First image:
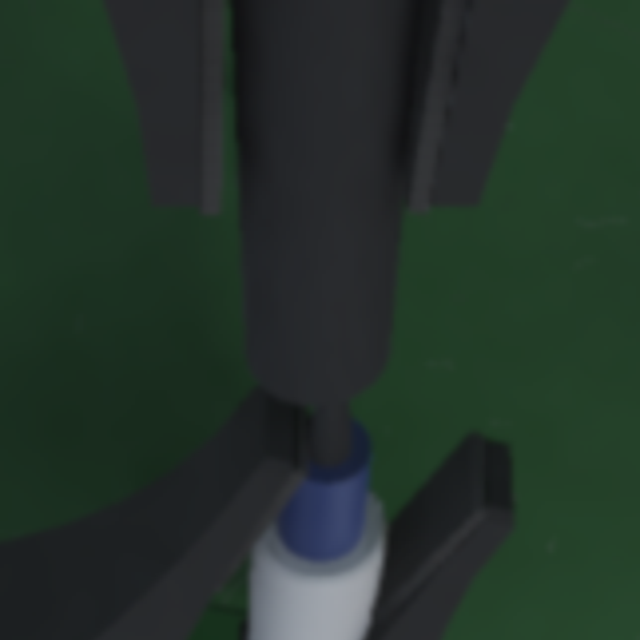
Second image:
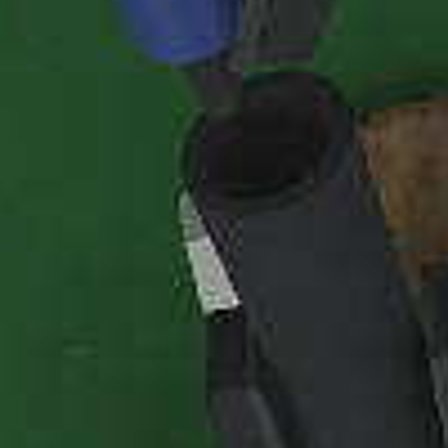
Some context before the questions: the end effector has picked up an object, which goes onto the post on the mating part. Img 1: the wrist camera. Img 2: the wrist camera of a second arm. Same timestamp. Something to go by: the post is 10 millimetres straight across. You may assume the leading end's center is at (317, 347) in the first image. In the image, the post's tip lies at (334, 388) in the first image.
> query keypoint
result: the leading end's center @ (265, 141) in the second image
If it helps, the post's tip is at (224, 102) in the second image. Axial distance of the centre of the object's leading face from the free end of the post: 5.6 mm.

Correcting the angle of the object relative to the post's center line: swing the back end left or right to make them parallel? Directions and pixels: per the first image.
Right
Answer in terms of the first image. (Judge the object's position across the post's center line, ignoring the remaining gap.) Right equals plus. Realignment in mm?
2 mm
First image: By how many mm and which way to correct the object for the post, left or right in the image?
2 mm right
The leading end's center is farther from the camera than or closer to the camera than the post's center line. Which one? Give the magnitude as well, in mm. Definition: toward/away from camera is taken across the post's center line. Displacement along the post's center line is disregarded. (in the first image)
0 mm
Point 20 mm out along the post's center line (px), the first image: (349, 241)
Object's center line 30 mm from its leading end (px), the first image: (323, 89)
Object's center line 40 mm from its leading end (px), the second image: (367, 403)
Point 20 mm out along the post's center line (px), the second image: (277, 260)
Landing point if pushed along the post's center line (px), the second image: (249, 92)
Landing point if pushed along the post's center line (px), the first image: (314, 385)
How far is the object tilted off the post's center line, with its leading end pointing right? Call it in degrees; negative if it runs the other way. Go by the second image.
-2
